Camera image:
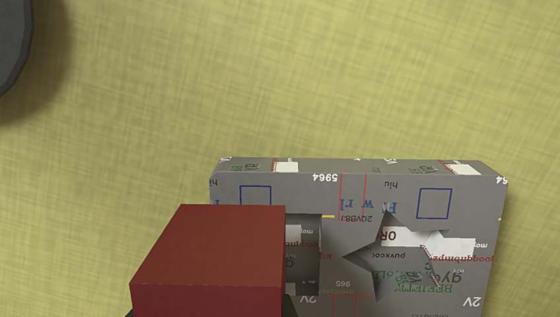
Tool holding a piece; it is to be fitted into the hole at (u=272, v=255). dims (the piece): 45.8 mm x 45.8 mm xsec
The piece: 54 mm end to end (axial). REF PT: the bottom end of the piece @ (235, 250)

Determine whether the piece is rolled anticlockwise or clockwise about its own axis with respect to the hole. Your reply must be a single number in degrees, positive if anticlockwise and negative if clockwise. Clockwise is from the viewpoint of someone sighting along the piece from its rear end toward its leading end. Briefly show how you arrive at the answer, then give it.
Across its leading end, its midline runs from (185, 249) to (285, 251)
Matched to the hole, that would run from (185, 248) to (285, 251)
So it's rolled about 1° anticlockwise
=> +1

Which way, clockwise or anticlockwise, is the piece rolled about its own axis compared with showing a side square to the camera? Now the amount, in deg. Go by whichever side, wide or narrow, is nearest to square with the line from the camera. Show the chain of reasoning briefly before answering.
Across its leading end, its midline runs from (185, 249) to (285, 251)
Square to the camera, that would run from (185, 237) to (283, 262)
So it's rolled about 16° anticlockwise
=> anticlockwise, 16 deg

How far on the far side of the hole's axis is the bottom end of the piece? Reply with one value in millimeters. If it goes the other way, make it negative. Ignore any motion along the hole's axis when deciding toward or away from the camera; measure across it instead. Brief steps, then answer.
Leading end at (235, 250), hole at (272, 255)
Gap along the axis ≈ 21.5 mm
Pushed straight in, it lands at (241, 226)
Its miss has a component of 24.0 px nearer to the camera
Scale that way ≈ 1.7 px/mm
Offset = 24.0 / 1.7 = 14.1 mm
=> -14.1

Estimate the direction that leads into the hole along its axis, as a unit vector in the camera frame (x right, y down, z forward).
[0.03, -0.30, 0.95]

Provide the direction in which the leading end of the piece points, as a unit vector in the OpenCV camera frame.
[0.04, -0.31, 0.95]

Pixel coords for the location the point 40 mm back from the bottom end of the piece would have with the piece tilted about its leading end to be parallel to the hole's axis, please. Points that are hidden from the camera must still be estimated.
(219, 313)

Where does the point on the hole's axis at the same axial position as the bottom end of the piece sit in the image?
(270, 281)
